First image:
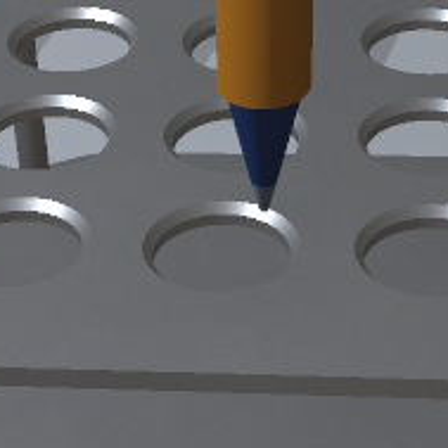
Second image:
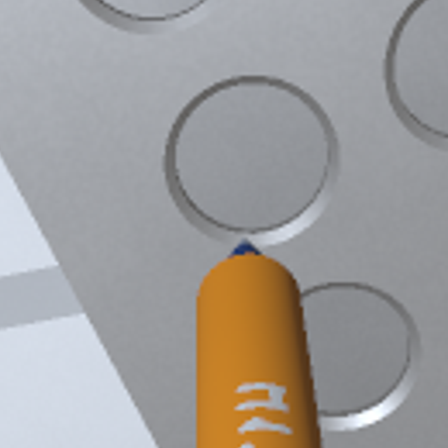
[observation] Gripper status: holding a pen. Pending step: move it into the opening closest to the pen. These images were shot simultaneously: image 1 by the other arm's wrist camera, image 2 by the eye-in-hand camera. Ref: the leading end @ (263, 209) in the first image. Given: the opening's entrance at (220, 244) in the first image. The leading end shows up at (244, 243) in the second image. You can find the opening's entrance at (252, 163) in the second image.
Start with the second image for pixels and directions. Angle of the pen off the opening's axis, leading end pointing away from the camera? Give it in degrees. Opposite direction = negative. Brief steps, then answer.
If it were straight, the pen would be seen about 21° from end-on
It's seen about 21° from end-on
Its back end leans 21 - 21 = 0°
So: 0
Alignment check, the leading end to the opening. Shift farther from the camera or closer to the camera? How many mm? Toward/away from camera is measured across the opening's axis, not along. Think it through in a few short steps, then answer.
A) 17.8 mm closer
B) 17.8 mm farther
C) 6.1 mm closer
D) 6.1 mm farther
The second image: leading end at (244, 243), opening at (252, 163)
The first image: leading end at (263, 209), opening at (220, 244)
Let g be the gap along the axis, d the offset away from the second image's camera, and s the offset to the right in the second image
s ≈ -1.4 mm
In the second image it looks 8.0 mm out along the axis: 0.31 g + 0.95 d + 0.01 s = 8.0
In the first image it looks 3.7 mm out along the axis: 0.83 g - 0.23 d + 0.51 s = 3.7
Solving: g = 7.0 mm, d = 6.1 mm
So: C
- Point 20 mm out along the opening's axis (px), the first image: (217, 91)
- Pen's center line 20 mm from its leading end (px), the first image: (264, 45)
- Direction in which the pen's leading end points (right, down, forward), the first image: [0.05, 0.69, 0.72]
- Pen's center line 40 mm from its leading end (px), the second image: (257, 423)
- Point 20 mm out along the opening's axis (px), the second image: (258, 231)
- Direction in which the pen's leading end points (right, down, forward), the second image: [0.00, -0.52, 0.85]
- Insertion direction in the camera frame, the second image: [0.00, -0.52, 0.85]
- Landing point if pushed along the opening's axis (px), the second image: (243, 219)
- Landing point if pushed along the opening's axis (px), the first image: (263, 262)
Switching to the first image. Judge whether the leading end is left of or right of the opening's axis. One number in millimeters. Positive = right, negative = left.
5.0
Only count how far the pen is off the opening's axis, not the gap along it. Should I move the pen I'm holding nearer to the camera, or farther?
I should move it farther.
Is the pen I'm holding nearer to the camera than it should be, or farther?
It's nearer than it should be.
